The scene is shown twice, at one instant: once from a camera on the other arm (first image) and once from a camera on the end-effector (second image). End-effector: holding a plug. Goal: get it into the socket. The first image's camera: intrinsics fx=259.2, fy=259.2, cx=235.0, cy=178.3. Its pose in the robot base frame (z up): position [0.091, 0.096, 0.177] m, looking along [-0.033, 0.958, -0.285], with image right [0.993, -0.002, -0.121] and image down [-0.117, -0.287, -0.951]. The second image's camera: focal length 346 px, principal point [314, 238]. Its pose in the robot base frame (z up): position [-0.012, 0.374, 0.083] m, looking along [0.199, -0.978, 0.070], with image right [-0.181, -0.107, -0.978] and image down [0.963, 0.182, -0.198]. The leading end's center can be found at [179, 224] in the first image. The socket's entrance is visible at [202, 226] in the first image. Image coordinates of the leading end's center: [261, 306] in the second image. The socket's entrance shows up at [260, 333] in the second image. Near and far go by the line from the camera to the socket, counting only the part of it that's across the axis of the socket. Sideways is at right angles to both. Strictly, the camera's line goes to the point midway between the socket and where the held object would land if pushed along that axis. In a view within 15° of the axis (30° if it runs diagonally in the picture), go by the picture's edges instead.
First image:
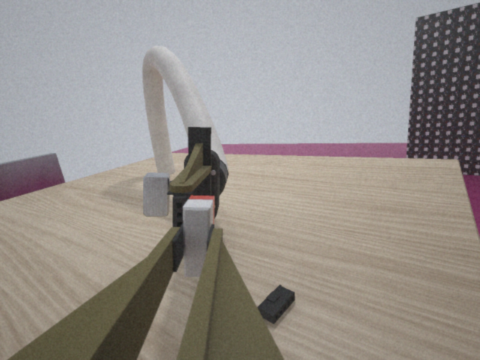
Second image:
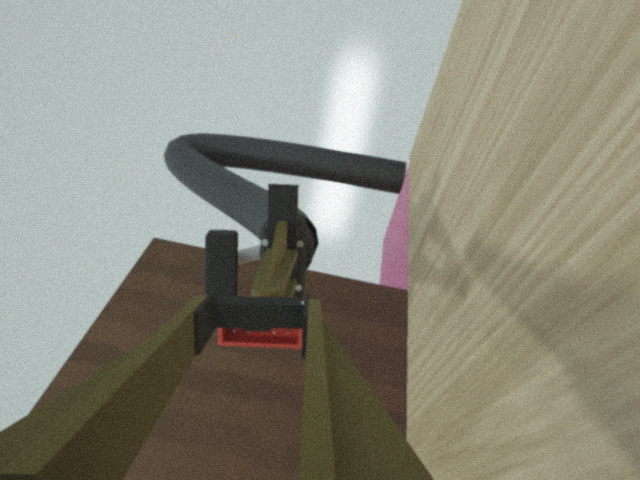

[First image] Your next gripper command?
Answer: Tilt the plug's tail end 6.9 degrees right and 8.0 degrees towards the camera, pivoting on its leading end. Shift the plug 13.0 mm right and 7.0 mm towards the camera. Then push it straight in.
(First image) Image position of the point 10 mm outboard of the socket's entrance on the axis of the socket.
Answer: [205, 220]
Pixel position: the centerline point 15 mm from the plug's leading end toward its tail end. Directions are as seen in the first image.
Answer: [180, 218]
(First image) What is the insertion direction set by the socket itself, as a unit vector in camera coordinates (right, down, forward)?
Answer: [-0.01, 0.19, -0.98]
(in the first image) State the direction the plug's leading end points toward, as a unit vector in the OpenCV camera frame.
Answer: [0.16, 0.11, -0.98]
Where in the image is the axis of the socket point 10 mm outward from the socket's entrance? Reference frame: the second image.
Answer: [256, 345]
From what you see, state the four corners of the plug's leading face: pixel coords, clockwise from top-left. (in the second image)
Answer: [221, 295], [300, 296], [299, 316], [220, 315]
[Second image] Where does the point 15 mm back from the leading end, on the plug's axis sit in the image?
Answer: [258, 315]
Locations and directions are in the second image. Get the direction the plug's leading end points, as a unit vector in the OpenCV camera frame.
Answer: [-0.08, -0.04, 1.00]
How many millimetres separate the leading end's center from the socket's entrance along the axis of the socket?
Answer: 4.4 mm
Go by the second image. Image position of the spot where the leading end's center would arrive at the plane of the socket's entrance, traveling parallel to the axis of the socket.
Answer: [262, 302]
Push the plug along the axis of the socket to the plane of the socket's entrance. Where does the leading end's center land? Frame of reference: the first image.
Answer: [178, 227]
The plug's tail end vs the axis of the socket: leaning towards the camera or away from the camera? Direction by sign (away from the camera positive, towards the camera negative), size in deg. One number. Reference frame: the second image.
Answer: -10.6
